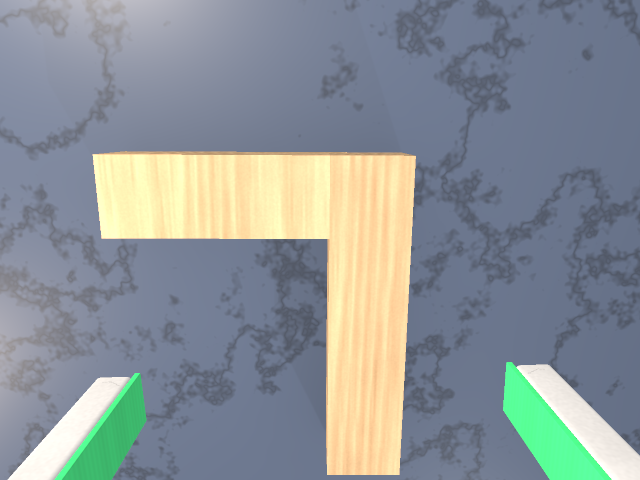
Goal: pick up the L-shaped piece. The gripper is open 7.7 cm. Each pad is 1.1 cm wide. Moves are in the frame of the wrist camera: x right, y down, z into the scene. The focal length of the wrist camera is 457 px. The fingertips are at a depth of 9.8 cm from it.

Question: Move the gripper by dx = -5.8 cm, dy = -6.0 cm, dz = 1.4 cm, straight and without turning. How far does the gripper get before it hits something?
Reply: All the way

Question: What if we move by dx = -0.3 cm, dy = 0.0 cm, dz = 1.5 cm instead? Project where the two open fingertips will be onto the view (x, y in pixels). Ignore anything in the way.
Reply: (154, 376) and (467, 366)

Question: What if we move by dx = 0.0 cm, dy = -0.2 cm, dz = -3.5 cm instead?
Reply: (47, 468) and (604, 451)

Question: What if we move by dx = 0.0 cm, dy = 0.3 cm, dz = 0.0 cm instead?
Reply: (144, 410) and (504, 399)

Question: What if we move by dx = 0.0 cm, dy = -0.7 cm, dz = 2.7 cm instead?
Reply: (182, 336) and (464, 327)

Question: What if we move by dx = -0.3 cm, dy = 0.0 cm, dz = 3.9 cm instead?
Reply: (185, 352) and (443, 344)
